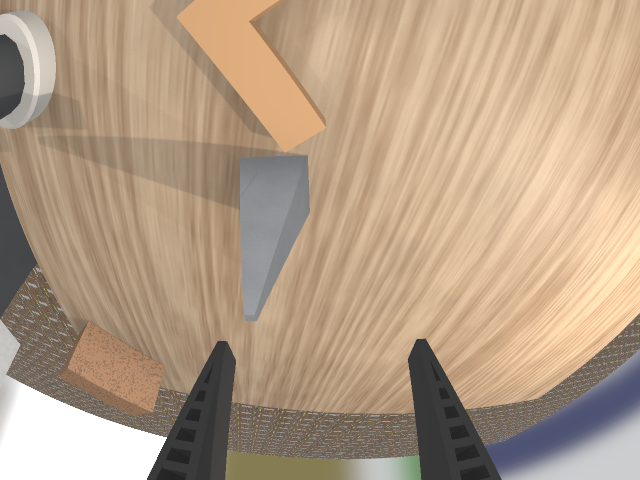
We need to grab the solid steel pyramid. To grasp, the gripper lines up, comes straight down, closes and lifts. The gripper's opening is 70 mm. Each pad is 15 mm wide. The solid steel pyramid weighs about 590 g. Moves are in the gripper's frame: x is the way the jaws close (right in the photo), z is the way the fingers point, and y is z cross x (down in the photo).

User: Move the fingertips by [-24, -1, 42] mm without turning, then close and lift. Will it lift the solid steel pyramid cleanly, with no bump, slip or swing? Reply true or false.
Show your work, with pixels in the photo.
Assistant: Open fingertips: [201, 273] and [345, 274]
Their height above the table: 81 mm
Way in: clear.
The fingers overlap it by 26 mm from their tips.
Width at the pads: 14 mm
Once gripped, the pads press on it about 10° from head-on.
Weight: about 590 g
Center of mass: [270, 210], 0 mm horizontally from the middle of where it's gripped
The pads can hold that.
Answer: true

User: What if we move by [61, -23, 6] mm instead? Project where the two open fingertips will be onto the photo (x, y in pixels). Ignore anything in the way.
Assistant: [397, 302] and [554, 289]

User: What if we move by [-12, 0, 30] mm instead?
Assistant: [217, 294] and [372, 294]
